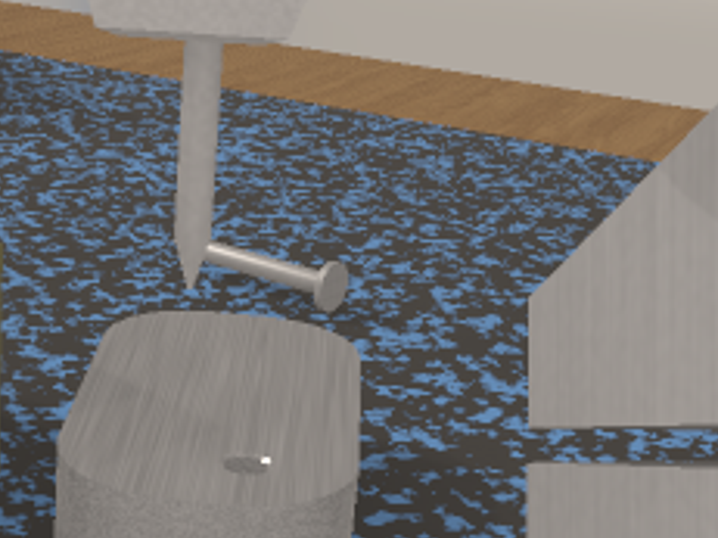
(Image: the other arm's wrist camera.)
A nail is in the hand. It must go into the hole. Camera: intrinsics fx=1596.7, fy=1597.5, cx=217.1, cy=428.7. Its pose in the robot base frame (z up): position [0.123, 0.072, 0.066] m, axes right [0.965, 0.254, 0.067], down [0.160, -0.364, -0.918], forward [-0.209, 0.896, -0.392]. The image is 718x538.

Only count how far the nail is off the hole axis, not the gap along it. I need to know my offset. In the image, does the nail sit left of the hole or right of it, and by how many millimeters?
Left of it, 5.7 mm
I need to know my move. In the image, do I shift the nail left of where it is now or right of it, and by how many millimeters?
Right of it, 5.7 mm
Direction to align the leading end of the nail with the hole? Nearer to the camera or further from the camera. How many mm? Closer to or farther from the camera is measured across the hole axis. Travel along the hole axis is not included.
Nearer, 2.8 mm
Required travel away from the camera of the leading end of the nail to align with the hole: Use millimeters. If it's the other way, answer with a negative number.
-2.8
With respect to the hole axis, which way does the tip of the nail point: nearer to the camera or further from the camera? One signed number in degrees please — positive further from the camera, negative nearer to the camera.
0
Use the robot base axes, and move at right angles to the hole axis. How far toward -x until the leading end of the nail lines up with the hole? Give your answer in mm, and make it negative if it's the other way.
-6.2
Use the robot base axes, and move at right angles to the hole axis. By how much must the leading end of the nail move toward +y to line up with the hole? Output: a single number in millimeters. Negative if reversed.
-1.5
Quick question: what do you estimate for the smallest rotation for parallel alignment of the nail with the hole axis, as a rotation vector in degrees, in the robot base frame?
[0, 0, 0]
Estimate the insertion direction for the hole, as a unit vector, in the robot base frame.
[0.00, 0.00, -1.00]
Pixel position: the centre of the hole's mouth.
[246, 463]
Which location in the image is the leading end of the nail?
[189, 288]
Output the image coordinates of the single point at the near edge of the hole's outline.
[246, 472]
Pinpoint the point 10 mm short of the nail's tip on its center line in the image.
[196, 168]
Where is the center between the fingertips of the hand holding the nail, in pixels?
[187, 25]
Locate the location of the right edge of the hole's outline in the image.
[269, 464]
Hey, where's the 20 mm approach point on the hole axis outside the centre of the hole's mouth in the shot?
[265, 230]
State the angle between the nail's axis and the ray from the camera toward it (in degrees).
72°
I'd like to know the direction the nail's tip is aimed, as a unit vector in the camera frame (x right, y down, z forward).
[-0.06, 0.92, 0.39]
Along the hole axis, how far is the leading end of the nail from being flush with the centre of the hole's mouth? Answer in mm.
13.8 mm
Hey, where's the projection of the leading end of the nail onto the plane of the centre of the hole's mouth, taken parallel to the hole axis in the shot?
[179, 444]
